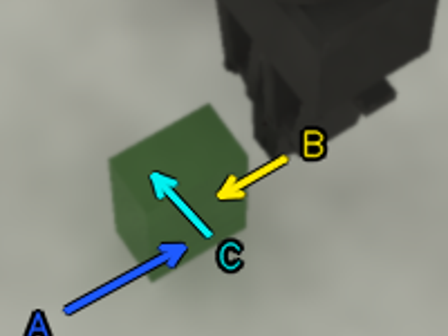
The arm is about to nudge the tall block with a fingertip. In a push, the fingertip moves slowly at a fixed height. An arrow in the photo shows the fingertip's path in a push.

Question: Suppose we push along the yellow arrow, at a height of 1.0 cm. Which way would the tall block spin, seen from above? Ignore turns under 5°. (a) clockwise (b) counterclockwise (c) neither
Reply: c
